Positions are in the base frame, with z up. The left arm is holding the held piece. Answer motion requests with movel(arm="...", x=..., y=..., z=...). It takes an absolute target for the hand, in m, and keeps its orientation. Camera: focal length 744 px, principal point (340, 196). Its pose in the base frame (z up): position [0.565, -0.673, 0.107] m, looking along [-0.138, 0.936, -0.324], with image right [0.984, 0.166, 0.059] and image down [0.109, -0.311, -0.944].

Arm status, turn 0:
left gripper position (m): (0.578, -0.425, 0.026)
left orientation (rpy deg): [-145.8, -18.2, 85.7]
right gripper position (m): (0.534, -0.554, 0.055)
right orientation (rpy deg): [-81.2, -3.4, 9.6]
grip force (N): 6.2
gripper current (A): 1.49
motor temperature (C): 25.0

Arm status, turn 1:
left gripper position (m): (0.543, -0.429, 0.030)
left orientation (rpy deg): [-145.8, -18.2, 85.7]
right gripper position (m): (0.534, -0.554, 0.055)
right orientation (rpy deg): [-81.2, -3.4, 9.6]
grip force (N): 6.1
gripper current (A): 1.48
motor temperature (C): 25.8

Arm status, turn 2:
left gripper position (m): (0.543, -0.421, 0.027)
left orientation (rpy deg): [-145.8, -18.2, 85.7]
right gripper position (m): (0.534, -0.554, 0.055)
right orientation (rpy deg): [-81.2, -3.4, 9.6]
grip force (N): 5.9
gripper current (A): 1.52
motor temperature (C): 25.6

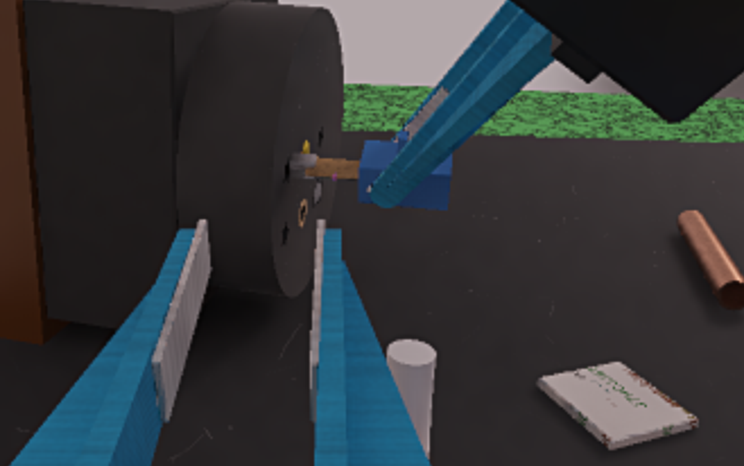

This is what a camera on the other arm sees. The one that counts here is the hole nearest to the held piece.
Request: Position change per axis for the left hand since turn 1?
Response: (0.000, 0.008, -0.003)
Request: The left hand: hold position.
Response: movel(arm="left", x=0.543, y=-0.421, z=0.027)
